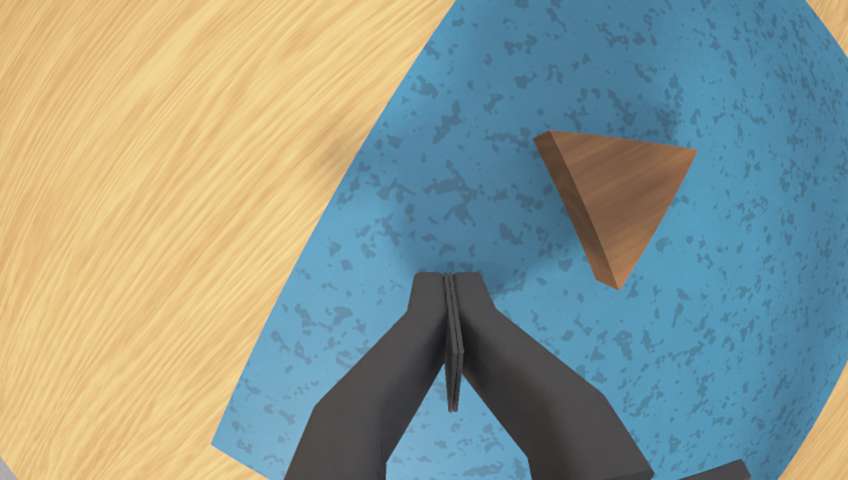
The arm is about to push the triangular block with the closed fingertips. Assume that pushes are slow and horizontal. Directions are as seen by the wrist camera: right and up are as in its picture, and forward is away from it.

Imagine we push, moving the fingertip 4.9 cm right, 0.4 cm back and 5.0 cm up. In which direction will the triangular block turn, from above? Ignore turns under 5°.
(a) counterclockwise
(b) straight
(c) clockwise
c
